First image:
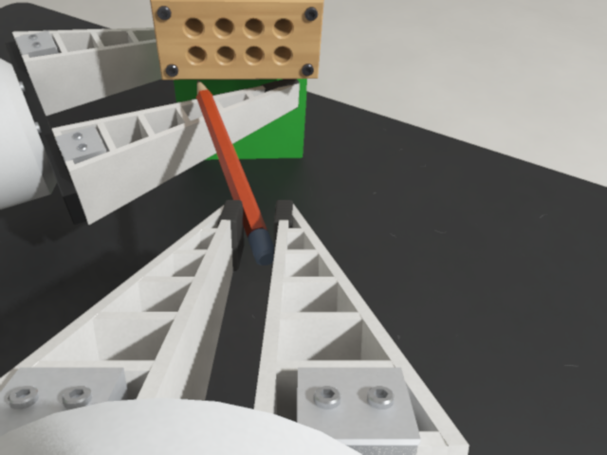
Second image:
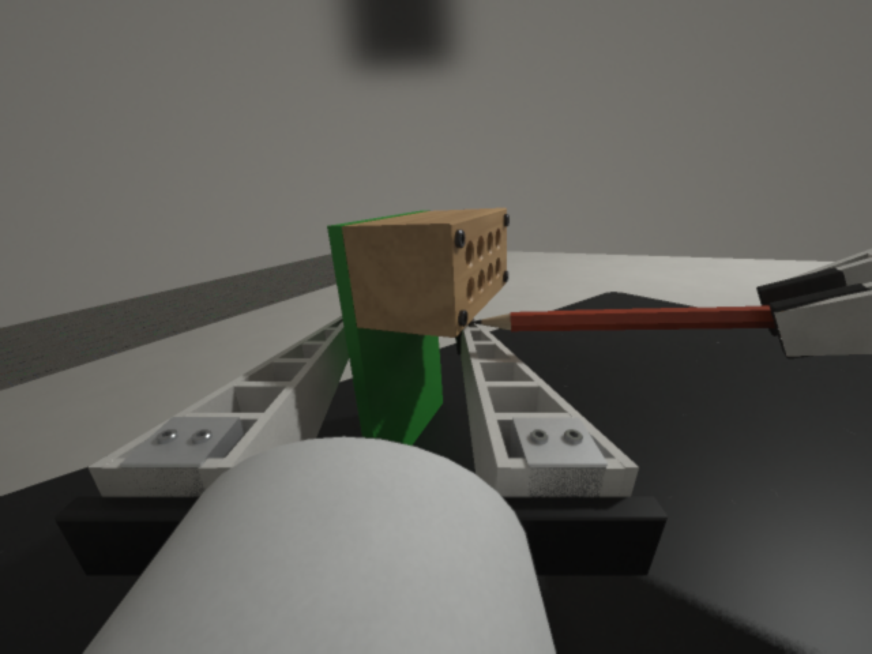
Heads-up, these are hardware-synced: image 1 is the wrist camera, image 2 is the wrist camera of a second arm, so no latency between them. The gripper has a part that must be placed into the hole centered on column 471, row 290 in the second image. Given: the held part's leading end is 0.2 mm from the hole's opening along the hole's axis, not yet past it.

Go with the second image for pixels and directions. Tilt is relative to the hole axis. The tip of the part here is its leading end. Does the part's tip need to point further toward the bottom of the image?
No
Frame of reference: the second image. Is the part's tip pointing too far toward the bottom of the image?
Yes
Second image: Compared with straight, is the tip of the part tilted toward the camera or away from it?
The tip is tilted 12° toward the camera.
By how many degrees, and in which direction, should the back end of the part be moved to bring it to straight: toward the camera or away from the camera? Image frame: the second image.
12°, toward the camera
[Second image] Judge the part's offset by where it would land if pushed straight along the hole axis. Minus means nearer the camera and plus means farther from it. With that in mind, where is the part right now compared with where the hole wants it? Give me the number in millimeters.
+4 mm
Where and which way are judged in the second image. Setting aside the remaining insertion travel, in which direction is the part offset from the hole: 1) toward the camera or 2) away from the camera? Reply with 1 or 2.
2
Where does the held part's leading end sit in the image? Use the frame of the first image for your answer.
(198,80)
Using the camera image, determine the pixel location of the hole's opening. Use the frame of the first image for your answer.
(196,55)
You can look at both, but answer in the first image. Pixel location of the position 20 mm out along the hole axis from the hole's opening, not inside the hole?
(194,78)
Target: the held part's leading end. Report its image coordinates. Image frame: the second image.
(472,322)
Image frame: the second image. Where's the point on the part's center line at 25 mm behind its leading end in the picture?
(539,321)
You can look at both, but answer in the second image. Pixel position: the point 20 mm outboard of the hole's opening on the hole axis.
(525,292)
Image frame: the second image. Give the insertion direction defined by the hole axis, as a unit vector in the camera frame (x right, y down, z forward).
[-0.91, -0.09, 0.40]
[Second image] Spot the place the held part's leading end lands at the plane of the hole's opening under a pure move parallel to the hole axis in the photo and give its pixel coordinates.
(471,322)
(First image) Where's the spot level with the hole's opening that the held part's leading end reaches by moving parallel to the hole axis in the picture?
(198,80)
